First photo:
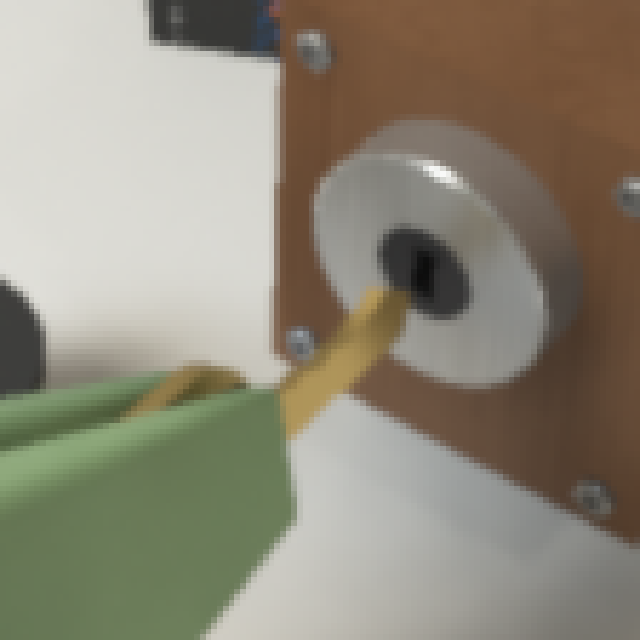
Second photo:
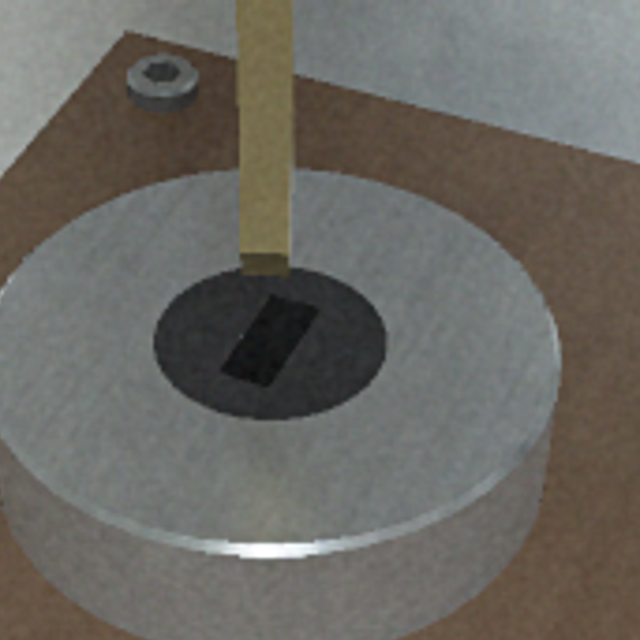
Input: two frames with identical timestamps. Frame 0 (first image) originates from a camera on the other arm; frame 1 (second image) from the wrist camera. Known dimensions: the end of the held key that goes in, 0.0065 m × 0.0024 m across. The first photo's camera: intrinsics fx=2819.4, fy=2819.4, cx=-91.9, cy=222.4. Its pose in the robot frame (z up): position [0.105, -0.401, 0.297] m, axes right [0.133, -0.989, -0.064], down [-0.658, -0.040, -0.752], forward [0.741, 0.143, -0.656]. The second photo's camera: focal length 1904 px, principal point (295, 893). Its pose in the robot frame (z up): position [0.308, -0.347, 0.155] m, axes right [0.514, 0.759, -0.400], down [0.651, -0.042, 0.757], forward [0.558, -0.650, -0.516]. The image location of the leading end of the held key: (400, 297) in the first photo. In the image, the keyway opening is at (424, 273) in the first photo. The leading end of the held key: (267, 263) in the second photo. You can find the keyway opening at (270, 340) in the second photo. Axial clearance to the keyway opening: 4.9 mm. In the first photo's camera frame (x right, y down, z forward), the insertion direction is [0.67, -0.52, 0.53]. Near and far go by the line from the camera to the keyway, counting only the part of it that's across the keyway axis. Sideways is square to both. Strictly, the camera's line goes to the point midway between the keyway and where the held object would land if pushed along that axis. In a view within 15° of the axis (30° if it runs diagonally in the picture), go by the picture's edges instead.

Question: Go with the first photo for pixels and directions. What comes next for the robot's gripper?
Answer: Roll the held key 22 degrees clockwise, as seen from its back end. Then guide it straight in.
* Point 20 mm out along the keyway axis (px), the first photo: (318, 370)
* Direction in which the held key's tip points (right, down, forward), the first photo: [0.67, -0.52, 0.53]
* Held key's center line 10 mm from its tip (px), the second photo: (265, 86)
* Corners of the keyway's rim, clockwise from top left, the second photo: (271, 294), (321, 309), (269, 388), (217, 373)
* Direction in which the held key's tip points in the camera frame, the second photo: [-0.01, 0.56, 0.83]
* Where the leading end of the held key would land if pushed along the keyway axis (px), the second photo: (267, 339)
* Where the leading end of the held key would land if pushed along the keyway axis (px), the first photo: (425, 274)
